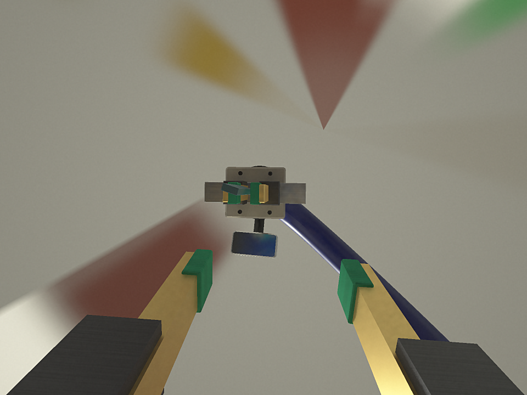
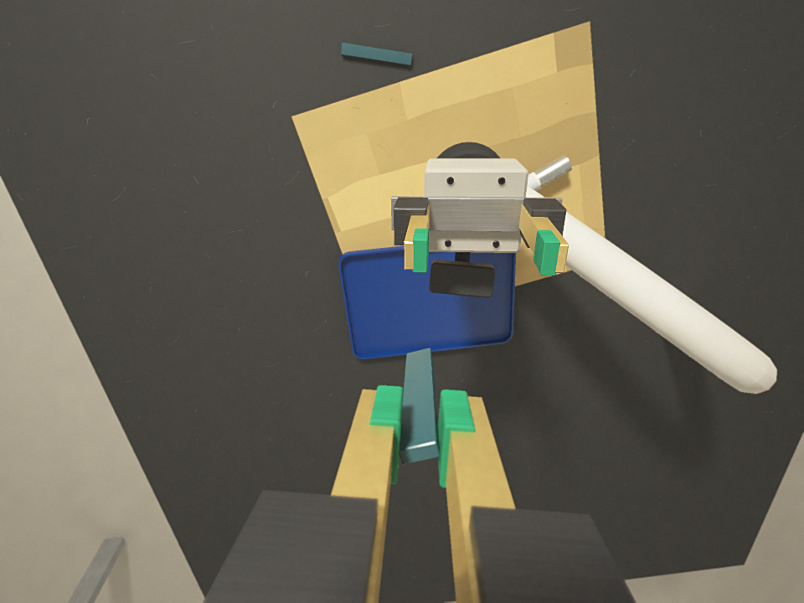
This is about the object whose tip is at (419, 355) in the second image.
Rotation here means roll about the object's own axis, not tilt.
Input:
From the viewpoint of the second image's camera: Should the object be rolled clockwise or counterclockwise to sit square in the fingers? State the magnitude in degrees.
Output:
18° clockwise
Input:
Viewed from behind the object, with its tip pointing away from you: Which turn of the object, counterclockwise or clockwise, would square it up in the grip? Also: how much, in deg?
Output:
18° clockwise
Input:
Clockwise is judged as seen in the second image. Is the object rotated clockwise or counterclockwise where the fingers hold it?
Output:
counterclockwise
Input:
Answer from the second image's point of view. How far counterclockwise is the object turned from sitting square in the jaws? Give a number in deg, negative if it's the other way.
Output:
+18
